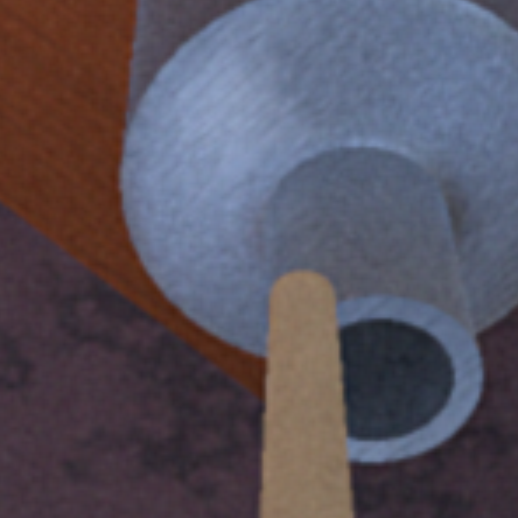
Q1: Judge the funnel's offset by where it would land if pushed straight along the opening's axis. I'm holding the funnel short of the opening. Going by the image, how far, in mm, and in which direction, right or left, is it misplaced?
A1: 7.6 mm, left

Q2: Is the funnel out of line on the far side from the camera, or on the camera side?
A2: On the camera side, 15.3 mm.

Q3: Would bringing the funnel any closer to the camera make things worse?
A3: Yes

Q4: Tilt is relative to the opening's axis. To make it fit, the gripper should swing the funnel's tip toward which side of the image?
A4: Left
